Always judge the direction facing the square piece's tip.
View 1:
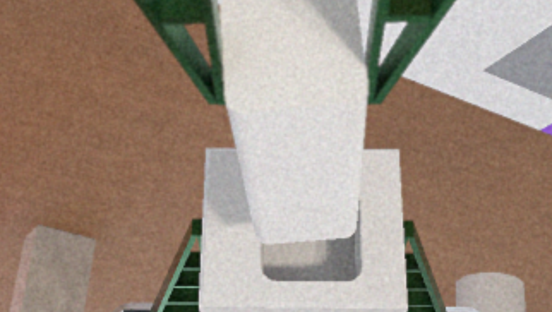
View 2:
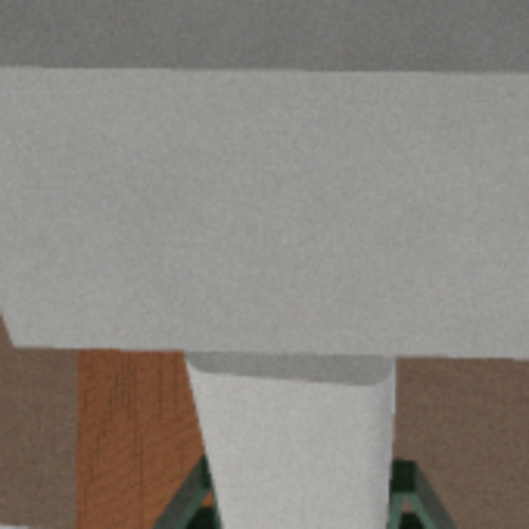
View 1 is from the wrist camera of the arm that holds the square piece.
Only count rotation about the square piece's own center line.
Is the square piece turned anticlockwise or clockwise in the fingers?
Clockwise
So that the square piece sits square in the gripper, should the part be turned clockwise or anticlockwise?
Anticlockwise
